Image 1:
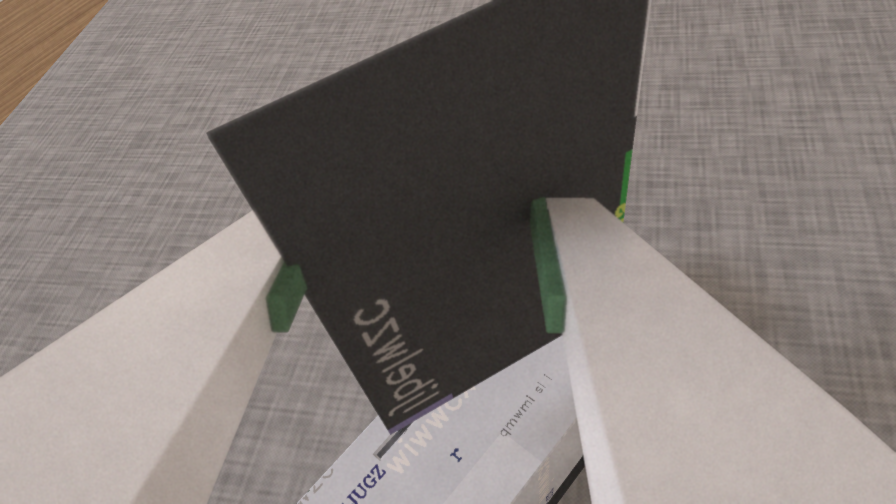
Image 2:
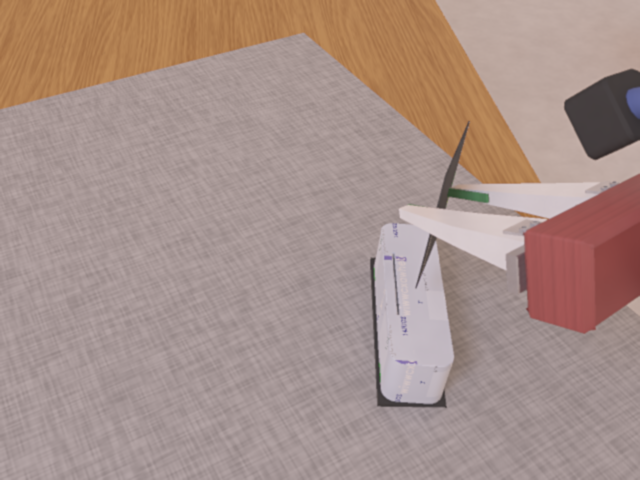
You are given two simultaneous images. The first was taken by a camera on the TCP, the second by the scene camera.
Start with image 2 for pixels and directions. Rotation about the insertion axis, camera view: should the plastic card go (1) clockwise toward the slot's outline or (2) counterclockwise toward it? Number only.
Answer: 2
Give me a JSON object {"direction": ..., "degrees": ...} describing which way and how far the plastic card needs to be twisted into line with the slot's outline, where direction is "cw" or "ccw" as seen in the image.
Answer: {"direction": "ccw", "degrees": 20}
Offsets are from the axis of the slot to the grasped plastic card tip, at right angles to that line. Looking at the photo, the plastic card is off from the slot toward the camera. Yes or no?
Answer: No
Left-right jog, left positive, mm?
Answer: 15.7 mm
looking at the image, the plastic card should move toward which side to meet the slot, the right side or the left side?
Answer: the left side
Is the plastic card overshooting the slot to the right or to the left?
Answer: right
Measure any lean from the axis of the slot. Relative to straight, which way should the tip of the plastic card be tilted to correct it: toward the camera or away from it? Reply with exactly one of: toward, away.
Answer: toward
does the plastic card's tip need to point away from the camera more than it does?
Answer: no
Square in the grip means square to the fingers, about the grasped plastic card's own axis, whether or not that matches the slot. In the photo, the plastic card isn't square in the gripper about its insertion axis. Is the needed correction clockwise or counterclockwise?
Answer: Clockwise
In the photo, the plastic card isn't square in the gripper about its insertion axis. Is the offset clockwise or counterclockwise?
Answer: Counterclockwise
